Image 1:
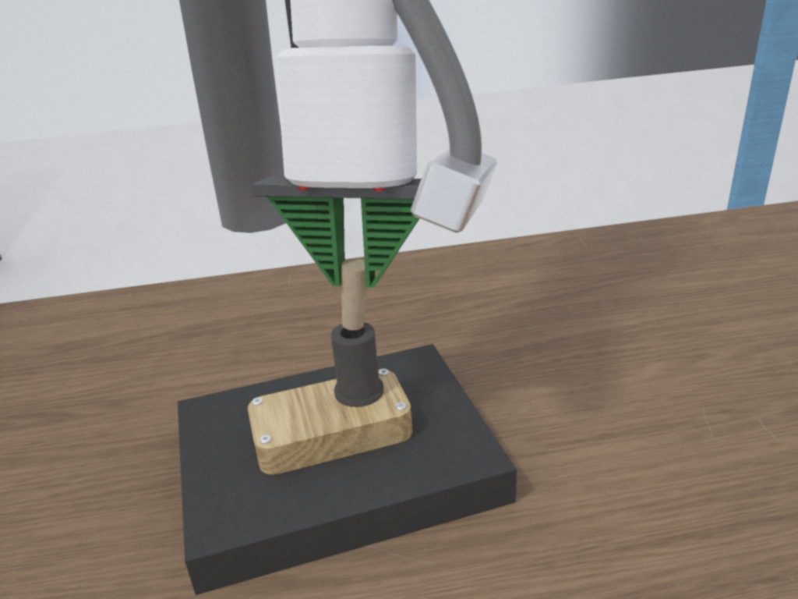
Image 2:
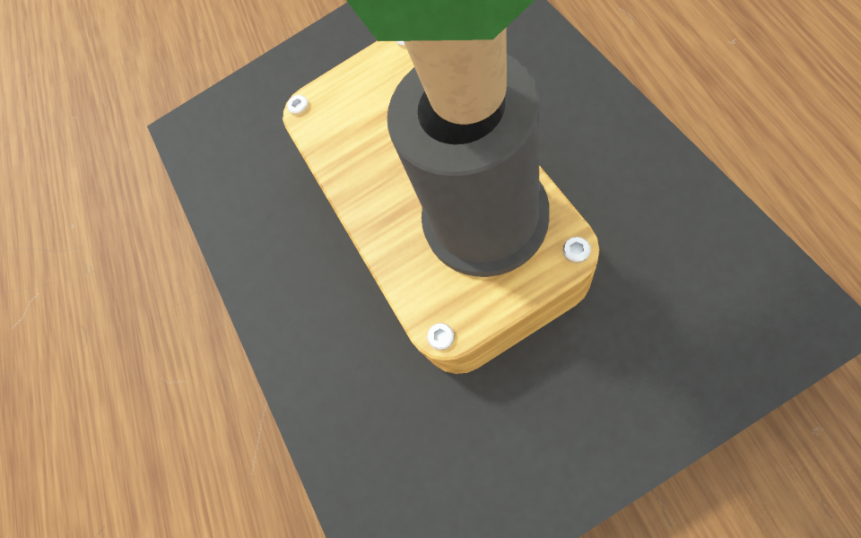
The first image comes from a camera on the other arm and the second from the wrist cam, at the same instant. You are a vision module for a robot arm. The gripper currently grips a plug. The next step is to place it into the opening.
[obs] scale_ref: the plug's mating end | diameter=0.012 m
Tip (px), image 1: [352, 324]
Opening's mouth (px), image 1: [352, 332]
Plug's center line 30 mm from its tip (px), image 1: [355, 271]
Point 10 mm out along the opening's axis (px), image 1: [350, 314]
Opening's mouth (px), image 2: [460, 106]
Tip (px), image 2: [466, 88]
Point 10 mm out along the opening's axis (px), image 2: [449, 56]
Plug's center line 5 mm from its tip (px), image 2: [462, 66]
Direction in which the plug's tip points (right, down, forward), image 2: [0.18, 0.22, 0.96]
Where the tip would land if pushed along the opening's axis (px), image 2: [470, 106]
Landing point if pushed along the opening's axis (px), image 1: [353, 330]
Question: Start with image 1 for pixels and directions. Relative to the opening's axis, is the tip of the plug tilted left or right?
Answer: Left
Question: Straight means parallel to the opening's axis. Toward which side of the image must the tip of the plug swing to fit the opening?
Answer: Right
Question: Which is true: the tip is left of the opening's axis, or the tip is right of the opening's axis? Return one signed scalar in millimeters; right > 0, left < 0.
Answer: +1
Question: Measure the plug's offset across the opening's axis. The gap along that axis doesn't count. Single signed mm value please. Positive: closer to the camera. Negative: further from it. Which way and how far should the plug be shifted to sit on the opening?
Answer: 1
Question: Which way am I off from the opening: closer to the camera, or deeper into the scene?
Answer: Deeper into the scene.
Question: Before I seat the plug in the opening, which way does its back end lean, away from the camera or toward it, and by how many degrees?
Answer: Toward the camera, by 2.1 degrees.
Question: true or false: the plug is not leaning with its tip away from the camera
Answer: false
